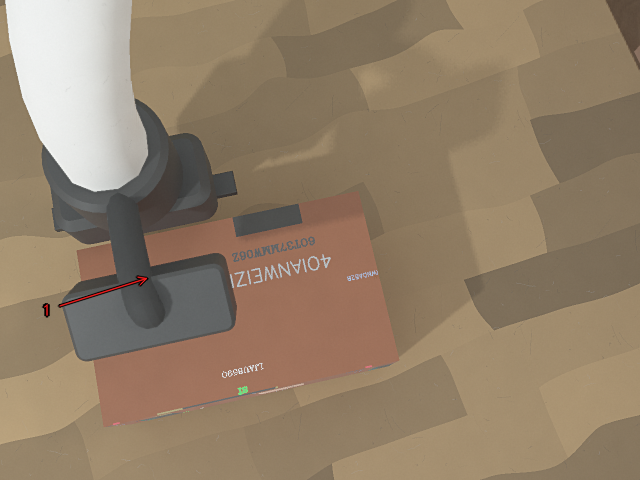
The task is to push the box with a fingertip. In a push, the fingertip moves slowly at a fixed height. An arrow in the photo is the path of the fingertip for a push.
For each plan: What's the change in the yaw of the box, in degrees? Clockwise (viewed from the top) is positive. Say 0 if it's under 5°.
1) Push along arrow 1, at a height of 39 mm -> 11
